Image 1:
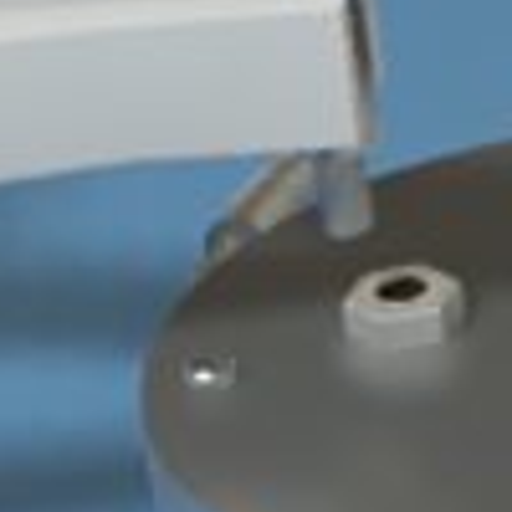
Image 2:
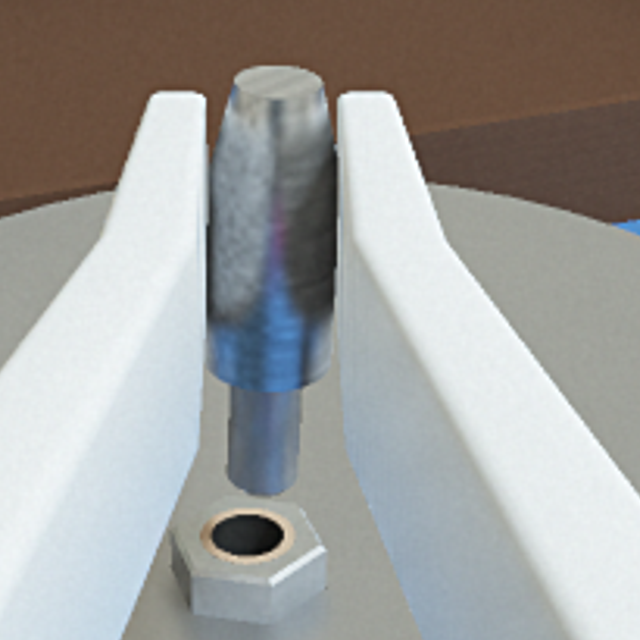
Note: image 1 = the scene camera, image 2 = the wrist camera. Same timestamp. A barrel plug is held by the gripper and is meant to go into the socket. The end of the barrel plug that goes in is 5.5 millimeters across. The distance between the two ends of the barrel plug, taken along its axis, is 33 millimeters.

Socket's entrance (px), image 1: (401, 290)
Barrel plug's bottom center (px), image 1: (348, 230)
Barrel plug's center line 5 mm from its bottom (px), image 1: (343, 189)
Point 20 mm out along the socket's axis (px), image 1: (381, 123)
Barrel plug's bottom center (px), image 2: (261, 483)
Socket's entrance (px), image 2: (247, 535)
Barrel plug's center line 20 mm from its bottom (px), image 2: (271, 251)
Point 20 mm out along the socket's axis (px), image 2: (246, 317)
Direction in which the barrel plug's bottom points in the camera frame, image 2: [-0.04, 0.92, 0.38]
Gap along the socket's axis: 8.0 mm
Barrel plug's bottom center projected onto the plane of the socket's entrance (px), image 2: (262, 570)
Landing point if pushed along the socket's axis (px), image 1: (357, 296)
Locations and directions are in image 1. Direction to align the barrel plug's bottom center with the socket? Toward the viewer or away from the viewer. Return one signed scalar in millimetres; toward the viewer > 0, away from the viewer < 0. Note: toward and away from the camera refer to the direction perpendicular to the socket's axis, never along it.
-0.3
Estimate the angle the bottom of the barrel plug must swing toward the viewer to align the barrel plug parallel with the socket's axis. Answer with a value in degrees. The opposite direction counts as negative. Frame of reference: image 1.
2
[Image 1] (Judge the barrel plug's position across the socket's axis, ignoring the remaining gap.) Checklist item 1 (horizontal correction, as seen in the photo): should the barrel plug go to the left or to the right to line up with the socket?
Right
